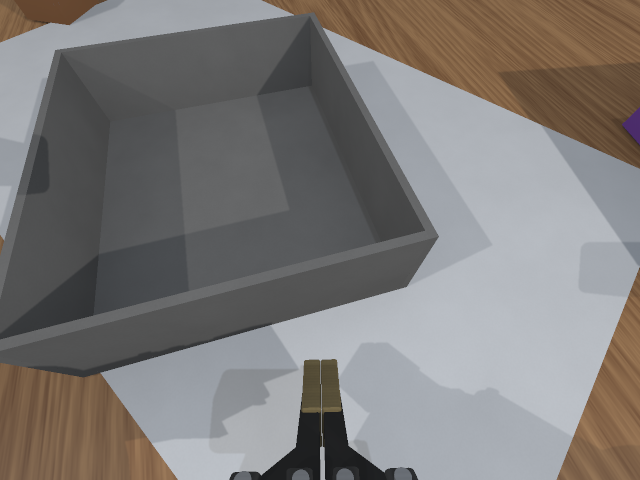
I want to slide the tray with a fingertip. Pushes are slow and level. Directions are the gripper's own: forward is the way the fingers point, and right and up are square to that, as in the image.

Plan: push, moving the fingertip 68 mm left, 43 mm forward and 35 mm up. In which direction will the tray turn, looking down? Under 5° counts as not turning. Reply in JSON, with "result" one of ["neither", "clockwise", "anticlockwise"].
{"result": "clockwise"}
